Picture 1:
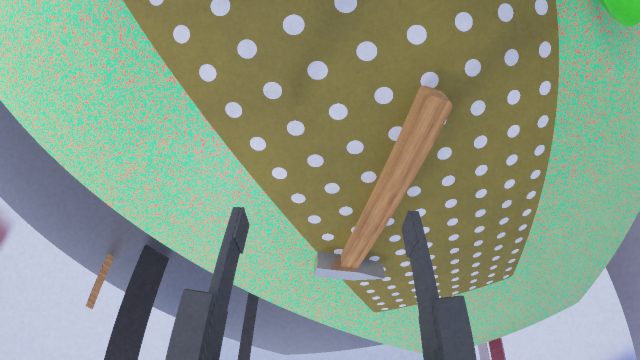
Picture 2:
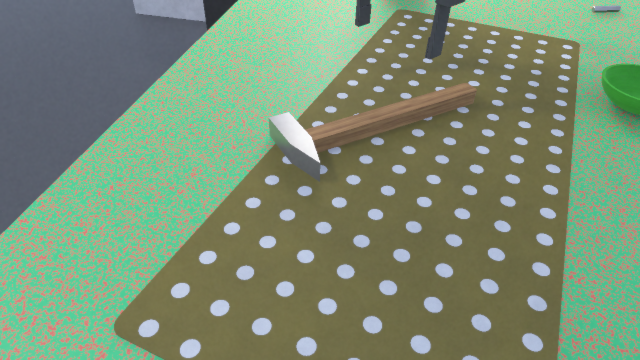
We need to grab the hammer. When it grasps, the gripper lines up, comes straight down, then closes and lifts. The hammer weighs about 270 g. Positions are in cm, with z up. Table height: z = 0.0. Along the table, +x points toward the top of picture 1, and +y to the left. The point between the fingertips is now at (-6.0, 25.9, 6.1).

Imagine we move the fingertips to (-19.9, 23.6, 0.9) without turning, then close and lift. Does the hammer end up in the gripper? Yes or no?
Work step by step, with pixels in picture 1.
Open fingertips: (302, 258) and (385, 259)
Their height above the table: 0.9 cm
Way in: clear.
The fingers overlap it by 1.2 cm from their tips.
Width at the pads: 5.0 cm
Once gripped, the pads press on it about 10° from head-on.
Weight: about 270 g
Center of mass: (348, 260), 1.1 cm horizontally from the middle of where it's gripped
The pads can hold that.
Answer: Yes
